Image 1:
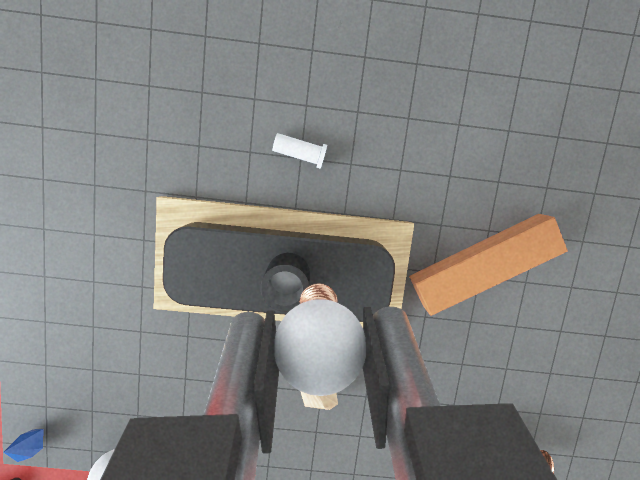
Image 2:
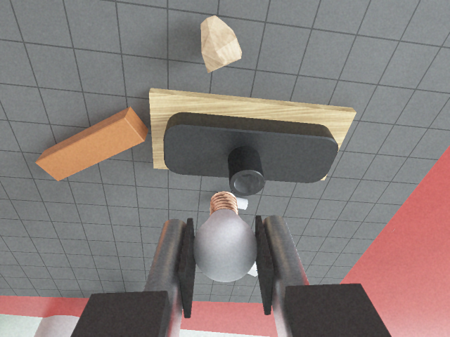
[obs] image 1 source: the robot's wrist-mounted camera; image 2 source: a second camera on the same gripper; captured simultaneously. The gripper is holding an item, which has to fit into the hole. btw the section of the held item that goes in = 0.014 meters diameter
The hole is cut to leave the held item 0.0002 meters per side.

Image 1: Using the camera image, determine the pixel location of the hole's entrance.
[284, 288]
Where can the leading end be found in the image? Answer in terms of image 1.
[318, 299]
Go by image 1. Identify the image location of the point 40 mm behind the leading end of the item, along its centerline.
[320, 365]
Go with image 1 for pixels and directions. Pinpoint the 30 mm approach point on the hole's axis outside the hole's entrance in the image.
[278, 317]
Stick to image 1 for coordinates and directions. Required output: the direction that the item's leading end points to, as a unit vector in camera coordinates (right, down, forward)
[-0.02, -0.30, 0.95]
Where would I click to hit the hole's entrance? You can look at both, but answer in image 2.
[247, 183]
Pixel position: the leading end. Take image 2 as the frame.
[223, 200]
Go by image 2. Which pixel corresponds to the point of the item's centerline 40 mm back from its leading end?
[225, 266]
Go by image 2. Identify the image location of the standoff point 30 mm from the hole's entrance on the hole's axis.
[252, 227]
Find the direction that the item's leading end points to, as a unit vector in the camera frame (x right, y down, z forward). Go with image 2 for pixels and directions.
[-0.03, -0.55, 0.84]
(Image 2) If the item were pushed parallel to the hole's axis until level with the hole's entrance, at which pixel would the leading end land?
[223, 183]
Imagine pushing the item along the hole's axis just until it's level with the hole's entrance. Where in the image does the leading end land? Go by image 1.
[318, 289]
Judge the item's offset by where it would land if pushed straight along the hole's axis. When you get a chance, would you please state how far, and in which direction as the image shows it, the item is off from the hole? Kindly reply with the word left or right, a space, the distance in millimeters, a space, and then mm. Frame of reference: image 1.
right 13.4 mm
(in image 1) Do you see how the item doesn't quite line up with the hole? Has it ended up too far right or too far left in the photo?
It's ended up too far right.
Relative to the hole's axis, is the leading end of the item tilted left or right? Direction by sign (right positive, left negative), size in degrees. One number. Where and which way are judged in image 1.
-1
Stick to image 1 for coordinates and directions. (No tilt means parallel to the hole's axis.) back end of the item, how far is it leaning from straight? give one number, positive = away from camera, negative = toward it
+7°
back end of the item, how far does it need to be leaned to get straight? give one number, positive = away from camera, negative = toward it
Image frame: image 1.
-7°
